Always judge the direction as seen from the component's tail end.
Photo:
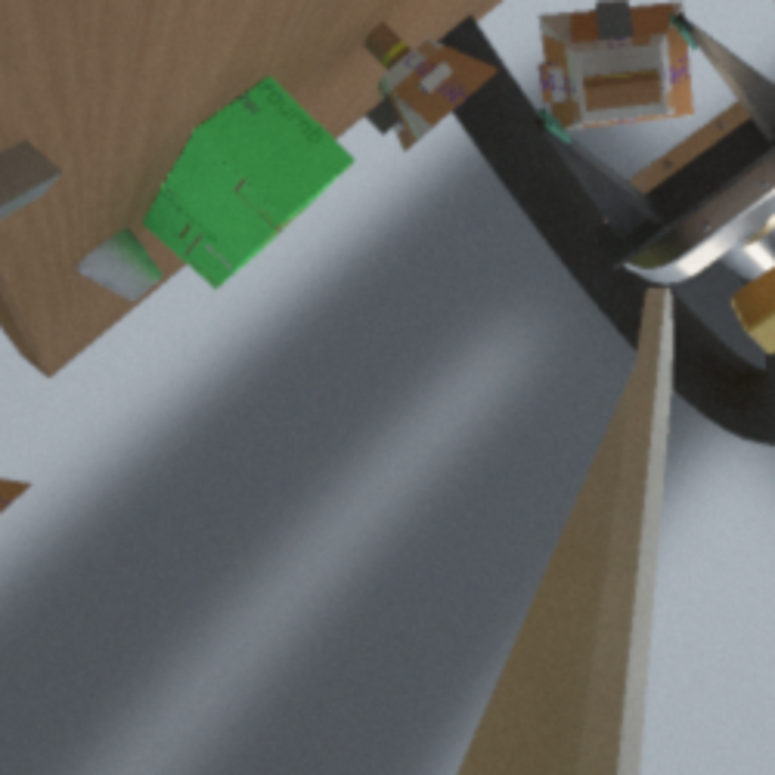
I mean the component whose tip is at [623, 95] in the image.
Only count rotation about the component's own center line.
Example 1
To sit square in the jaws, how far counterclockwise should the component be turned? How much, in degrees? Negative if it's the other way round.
-31

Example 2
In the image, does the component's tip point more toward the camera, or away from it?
Toward

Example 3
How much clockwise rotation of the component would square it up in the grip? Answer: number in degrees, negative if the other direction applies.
+31
